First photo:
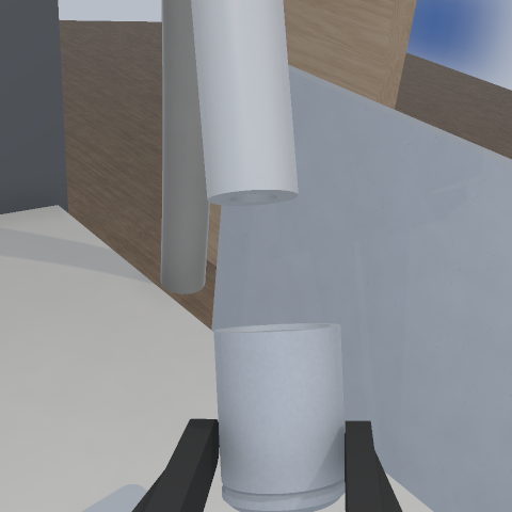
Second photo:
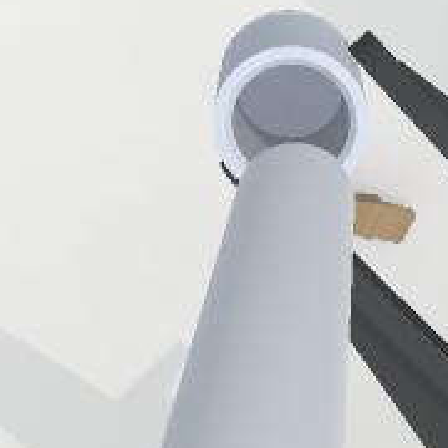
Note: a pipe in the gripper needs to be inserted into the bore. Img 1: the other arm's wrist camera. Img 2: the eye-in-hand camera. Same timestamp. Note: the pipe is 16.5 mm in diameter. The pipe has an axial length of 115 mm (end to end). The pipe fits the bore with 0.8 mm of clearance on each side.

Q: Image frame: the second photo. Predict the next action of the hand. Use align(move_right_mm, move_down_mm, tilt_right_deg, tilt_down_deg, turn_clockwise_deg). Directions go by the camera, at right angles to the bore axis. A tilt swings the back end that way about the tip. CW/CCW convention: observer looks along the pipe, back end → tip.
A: align(-0.3, -5.0, 3, 0, 0)

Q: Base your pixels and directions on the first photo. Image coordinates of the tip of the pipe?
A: (253, 198)

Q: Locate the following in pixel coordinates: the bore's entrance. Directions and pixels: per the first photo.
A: (277, 327)

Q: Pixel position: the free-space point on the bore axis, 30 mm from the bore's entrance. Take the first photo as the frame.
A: (270, 168)

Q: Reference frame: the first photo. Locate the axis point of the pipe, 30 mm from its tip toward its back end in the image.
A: (240, 33)

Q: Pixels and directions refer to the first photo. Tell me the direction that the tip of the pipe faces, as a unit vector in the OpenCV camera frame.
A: [0.08, 1.00, 0.02]

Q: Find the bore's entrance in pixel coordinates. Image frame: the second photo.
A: (291, 124)

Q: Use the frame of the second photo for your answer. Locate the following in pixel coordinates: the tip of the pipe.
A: (295, 200)

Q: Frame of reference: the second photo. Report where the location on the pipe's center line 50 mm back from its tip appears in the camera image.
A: (275, 326)

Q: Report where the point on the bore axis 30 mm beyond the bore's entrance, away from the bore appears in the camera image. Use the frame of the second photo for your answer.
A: (292, 176)

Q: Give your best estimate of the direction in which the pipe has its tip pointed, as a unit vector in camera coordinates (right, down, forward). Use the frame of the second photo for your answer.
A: [-0.02, -0.33, 0.95]

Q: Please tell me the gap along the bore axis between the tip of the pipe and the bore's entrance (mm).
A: 24.1 mm

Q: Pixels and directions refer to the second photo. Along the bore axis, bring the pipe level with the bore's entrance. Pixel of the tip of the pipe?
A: (294, 156)

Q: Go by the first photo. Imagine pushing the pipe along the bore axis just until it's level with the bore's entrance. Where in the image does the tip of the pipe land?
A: (259, 329)
